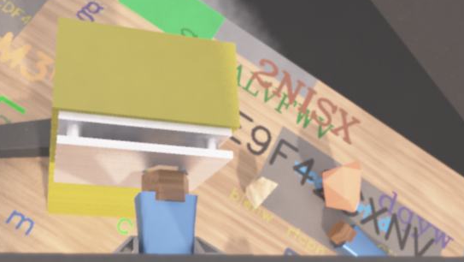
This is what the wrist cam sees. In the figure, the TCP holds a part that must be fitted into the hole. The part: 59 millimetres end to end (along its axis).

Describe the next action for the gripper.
It's lined up and straight, so guide it straight in.
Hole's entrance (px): (165, 173)
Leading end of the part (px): (165, 176)
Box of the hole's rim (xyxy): [142, 165, 188, 179]
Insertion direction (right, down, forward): [0.01, -0.96, 0.27]
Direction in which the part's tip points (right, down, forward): [0.01, -0.96, 0.27]
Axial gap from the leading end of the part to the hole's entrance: 1.3 mm
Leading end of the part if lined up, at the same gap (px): (165, 176)
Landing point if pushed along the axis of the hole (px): (165, 172)
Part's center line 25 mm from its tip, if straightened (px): (165, 241)
